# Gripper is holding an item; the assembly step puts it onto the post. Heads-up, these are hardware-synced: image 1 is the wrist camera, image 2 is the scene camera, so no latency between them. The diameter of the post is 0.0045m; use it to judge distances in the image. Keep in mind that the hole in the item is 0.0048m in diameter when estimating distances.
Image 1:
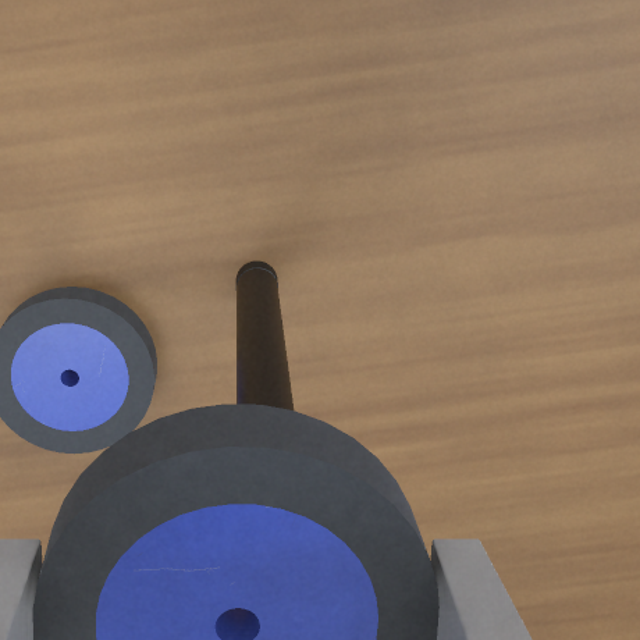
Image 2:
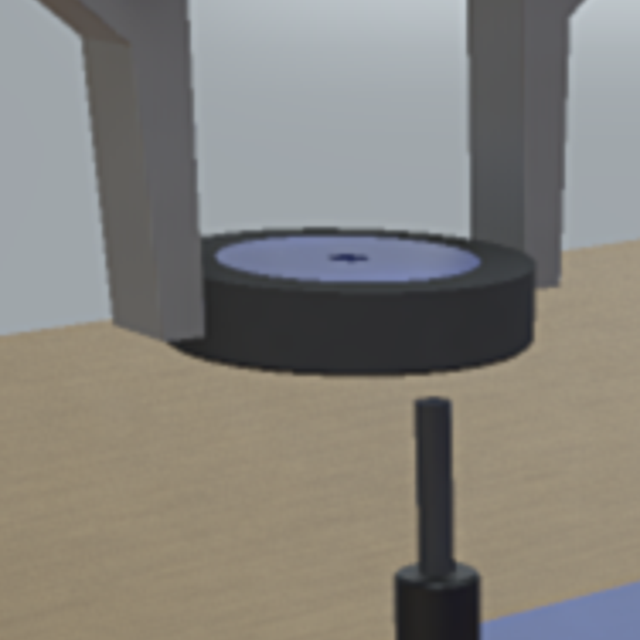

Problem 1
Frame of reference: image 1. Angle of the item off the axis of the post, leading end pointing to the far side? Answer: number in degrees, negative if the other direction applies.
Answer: -1
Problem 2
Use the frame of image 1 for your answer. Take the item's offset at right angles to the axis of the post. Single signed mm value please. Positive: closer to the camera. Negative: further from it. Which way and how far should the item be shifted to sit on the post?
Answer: -9.5
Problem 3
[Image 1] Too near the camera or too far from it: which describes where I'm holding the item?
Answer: Too near the camera.
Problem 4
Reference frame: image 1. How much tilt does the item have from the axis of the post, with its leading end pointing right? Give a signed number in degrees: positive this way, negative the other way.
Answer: -2
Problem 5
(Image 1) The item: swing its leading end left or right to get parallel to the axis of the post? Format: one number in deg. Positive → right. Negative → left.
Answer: 2
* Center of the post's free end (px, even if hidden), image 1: (277, 596)
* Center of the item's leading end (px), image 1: (234, 567)
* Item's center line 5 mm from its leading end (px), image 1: (236, 596)
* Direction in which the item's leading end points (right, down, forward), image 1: [-0.03, -0.28, 0.96]
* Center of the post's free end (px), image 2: (432, 401)
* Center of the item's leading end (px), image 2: (348, 339)
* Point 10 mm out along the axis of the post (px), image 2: (430, 317)
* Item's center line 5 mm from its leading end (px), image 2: (348, 298)
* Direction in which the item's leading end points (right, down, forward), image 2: [-0.05, 0.96, 0.28]
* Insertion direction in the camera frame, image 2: [-0.01, 0.96, 0.28]
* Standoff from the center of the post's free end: 6.5 mm
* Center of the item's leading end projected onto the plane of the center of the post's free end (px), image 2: (350, 393)
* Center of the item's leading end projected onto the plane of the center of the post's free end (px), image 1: (234, 533)
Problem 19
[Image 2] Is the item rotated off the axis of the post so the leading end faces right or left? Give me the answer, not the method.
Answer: Left
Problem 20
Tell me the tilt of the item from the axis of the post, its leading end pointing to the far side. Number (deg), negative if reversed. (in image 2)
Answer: 0
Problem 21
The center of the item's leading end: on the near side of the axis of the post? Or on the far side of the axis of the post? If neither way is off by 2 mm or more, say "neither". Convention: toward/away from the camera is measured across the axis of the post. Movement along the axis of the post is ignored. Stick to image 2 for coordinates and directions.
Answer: Far side
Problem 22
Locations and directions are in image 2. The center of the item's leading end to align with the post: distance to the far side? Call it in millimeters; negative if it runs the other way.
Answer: -4.8
